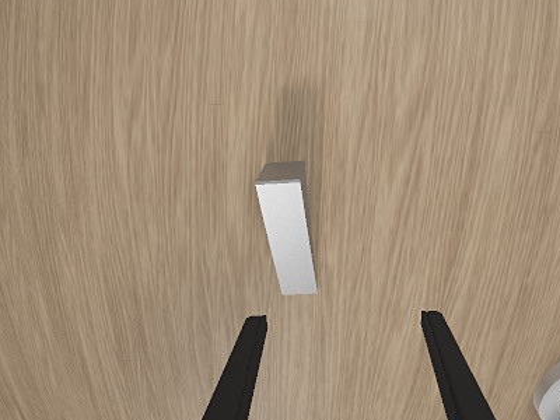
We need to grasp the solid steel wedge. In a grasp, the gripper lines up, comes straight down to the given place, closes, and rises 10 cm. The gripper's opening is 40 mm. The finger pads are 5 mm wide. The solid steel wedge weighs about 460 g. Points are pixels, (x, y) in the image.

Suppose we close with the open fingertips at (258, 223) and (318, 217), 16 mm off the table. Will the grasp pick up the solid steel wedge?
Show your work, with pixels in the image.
Way in: clear.
The fingers overlap it by 13 mm from their tips.
Width at the pads: 26 mm
Once gripped, the pads press on it head-on.
Weight: about 460 g
Center of mass: (288, 219), 2 mm horizontally from the middle of where it's gripped
The pads can hold that.
Answer: Yes
